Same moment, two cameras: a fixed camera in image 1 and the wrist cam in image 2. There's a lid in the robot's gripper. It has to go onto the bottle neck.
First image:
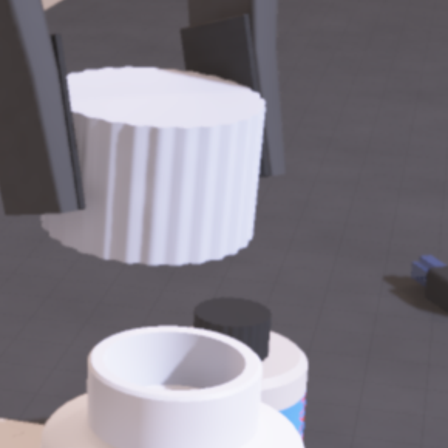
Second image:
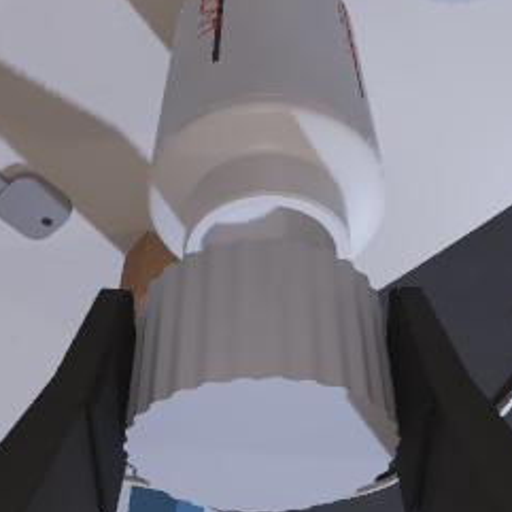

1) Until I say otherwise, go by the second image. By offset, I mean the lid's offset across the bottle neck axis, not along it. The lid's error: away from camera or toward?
Toward the camera.
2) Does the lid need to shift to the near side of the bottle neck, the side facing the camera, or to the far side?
far
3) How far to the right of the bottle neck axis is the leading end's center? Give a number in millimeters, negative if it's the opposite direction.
-1.4
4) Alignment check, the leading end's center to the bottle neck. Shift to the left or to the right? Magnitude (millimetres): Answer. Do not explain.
right, 1.4 mm
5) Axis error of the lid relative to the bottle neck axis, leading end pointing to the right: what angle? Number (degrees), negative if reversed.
-1
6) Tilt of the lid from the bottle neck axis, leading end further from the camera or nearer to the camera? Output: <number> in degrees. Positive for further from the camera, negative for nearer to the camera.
-3
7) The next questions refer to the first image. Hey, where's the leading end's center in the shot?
[146, 224]
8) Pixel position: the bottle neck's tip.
[174, 359]
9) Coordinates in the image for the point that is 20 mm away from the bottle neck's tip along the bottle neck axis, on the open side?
[178, 264]
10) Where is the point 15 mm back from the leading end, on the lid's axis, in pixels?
[151, 151]
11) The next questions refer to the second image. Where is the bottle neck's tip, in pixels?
[267, 258]
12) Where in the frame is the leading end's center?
[259, 322]
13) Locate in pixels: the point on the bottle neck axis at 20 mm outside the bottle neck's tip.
[268, 333]
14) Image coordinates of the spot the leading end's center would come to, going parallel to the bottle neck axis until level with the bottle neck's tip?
[259, 224]
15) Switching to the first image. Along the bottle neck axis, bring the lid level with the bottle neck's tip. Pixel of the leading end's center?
[142, 344]
